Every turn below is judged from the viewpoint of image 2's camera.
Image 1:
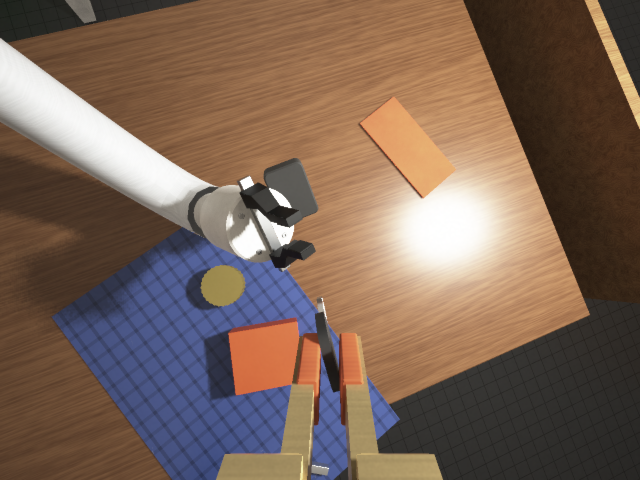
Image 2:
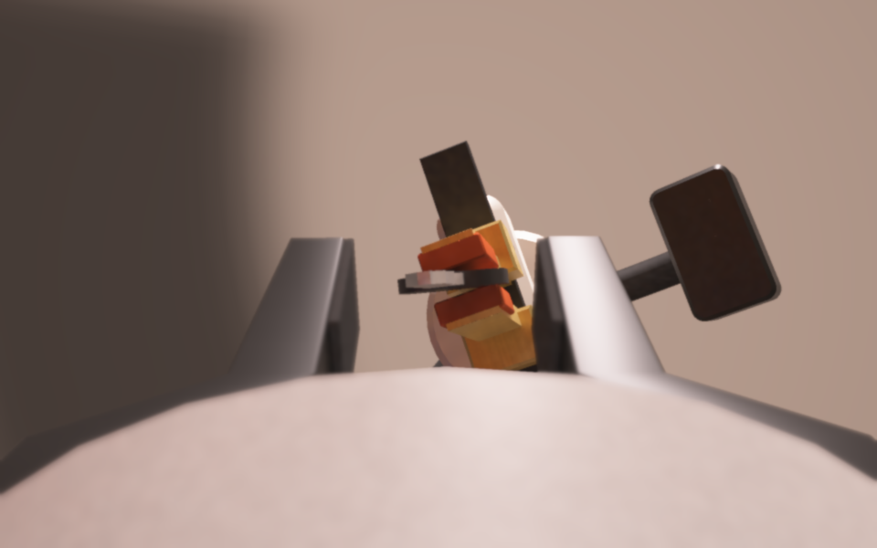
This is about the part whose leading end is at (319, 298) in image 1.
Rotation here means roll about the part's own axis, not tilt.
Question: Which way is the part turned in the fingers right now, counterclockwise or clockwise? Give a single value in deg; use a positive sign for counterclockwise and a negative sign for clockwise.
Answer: -13.6
